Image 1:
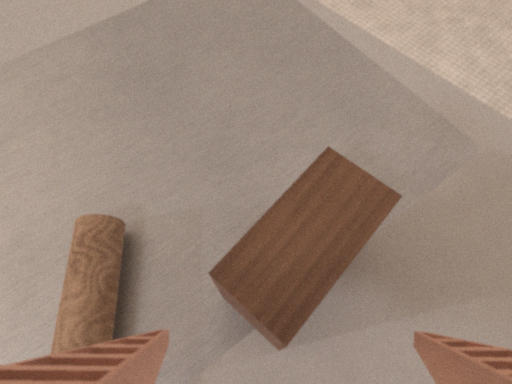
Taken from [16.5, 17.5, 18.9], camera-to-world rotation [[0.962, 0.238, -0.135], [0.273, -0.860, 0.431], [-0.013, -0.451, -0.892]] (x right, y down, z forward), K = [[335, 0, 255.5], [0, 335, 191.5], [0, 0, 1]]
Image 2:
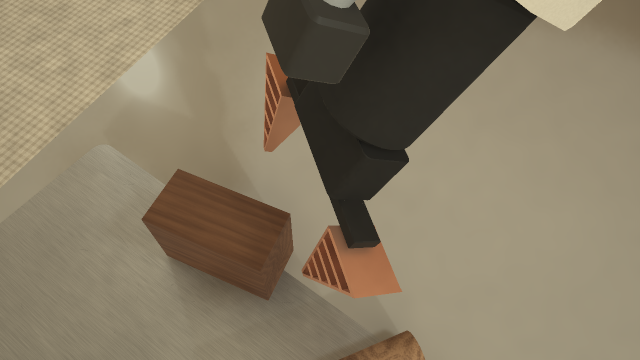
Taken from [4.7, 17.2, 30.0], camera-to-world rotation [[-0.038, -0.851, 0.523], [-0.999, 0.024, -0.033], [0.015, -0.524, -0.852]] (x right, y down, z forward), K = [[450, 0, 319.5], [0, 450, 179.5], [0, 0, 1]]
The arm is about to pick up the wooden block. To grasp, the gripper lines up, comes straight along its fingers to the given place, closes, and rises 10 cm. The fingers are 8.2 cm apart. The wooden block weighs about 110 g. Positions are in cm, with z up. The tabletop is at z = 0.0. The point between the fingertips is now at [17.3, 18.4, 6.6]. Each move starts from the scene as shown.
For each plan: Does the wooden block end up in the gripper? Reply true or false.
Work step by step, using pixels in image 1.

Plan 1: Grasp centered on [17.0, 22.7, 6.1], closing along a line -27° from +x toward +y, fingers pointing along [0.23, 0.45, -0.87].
Open fingertips: [233, 166] and [393, 295]
Their height above the table: 6.1 cm
Way in: clear.
Between the pads: nothing. They close 0.4 cm short of it.
Answer: false

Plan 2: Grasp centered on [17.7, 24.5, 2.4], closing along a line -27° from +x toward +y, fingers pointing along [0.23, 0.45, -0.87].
Open fingertips: [260, 177] and [385, 276]
Their height above the table: 2.4 cm
Way in: clear.
The fingers overlap it by 3.9 cm from their tips.
Width at the pads: 3.9 cm
Once gripped, the pads press on it head-on.
Weight: about 110 g
Center of mass: [302, 252]
The pads can hold that.
Answer: true

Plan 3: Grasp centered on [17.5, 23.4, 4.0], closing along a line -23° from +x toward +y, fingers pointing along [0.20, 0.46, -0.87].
Open fingertips: [246, 183] and [392, 287]
Their height above the table: 4.0 cm
Way in: clear.
The fingers overlap it by 2.1 cm from their tips.
Width at the pads: 4.0 cm
Once gripped, the pads press on it head-on.
Weight: about 110 g
Center of mass: [302, 252]
The pads can hold that.
Answer: true

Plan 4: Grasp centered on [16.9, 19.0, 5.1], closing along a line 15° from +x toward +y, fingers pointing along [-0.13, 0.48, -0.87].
Open fingertips: [174, 321] and [387, 322]
Their height above the table: 5.1 cm
Way in: clear.
The fingers overlap it by 0.8 cm from their tips.
They meet a corner or a slope.
That's too steep for friction to hold.
Answer: false

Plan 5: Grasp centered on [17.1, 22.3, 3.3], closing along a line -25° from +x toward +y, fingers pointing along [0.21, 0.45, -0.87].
Open fingertips: [236, 205] and [375, 315]
Their height above the table: 3.3 cm
Way in: clear.
The fingers overlap it by 2.9 cm from their tips.
Width at the pads: 3.9 cm
Once gripped, the pads press on it head-on.
Weight: about 110 g
Center of mass: [302, 252]
The pads can hold that.
Answer: true

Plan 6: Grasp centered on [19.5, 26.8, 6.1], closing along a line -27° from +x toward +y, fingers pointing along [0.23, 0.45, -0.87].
Open fingertips: [307, 109] and [465, 214]
Their height above the table: 6.1 cm
Way in: clear.
Between the pads: nothing. They close 0.6 cm to the side of it.
Answer: false

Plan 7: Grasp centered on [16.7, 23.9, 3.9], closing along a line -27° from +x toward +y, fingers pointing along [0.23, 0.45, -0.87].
Open fingertips: [238, 169] and [372, 276]
Their height above the table: 3.9 cm
Way in: clear.
The fingers overlap it by 2.2 cm from their tips.
Width at the pads: 3.9 cm
Once gripped, the pads press on it head-on.
Weight: about 110 g
Center of mass: [302, 252]
The pads can hold that.
Answer: true

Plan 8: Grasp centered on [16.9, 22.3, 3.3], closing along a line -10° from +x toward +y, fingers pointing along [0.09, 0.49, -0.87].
Open fingertips: [220, 219] and [379, 292]
Their height above the table: 3.3 cm
Way in: clear.
The fingers overlap it by 2.9 cm from their tips.
Width at the pads: 4.6 cm
Once gripped, the pads press on it head-on.
Weight: about 110 g
Center of mass: [302, 252]
The pads can hold that.
Answer: true
